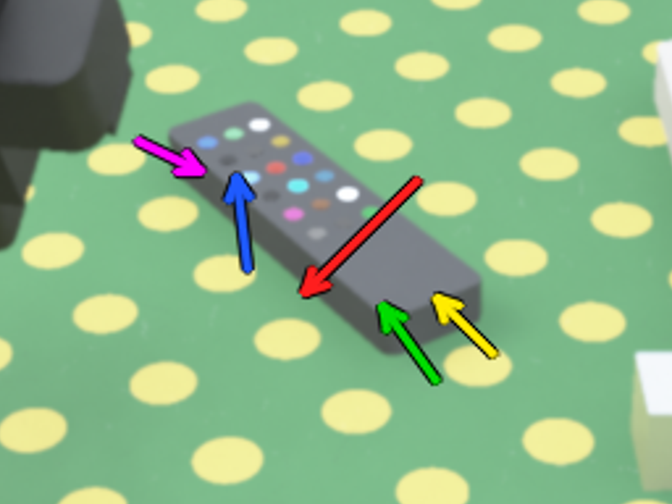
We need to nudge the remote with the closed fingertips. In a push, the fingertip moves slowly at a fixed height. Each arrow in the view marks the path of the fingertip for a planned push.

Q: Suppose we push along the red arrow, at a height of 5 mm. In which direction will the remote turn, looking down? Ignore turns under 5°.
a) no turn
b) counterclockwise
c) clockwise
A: c
